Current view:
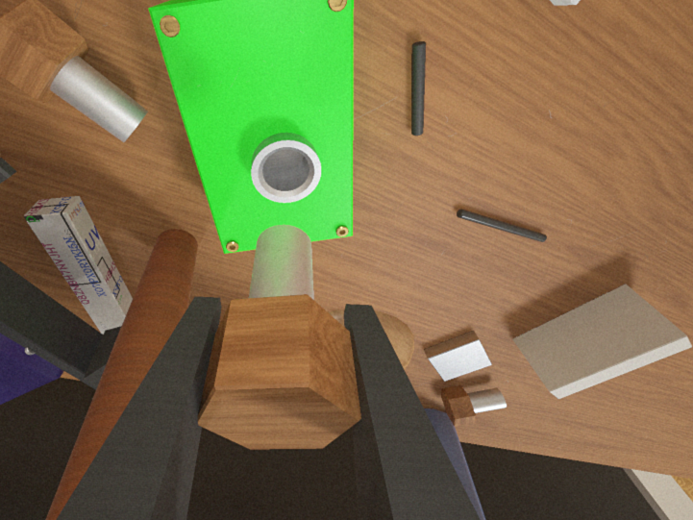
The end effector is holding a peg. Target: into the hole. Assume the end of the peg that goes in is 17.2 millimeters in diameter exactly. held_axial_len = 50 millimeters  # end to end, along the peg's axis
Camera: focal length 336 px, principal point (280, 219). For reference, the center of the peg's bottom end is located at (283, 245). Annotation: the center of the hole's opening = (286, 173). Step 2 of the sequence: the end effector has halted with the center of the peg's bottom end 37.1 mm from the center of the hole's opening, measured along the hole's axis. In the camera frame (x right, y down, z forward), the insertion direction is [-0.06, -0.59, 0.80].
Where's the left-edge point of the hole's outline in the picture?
(262, 176)

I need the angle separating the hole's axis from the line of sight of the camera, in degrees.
29

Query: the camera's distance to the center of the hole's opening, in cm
13.3 cm

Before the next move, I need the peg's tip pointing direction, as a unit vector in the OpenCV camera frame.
[0.04, -0.62, 0.79]

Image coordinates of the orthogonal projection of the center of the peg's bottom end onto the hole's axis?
(295, 232)

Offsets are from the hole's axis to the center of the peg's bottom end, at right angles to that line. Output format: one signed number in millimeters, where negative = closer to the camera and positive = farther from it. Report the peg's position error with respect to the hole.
5

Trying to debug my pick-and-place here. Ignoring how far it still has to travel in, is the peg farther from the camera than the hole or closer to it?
Farther

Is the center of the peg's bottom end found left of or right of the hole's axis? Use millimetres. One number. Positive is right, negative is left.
-4

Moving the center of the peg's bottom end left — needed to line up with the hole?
No

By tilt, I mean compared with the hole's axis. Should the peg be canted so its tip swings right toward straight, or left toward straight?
Left

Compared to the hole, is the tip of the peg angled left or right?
Right.

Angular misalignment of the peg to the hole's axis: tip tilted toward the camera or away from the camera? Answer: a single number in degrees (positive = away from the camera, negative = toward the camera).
-1

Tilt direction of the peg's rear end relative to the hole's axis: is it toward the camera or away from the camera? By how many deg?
1° away
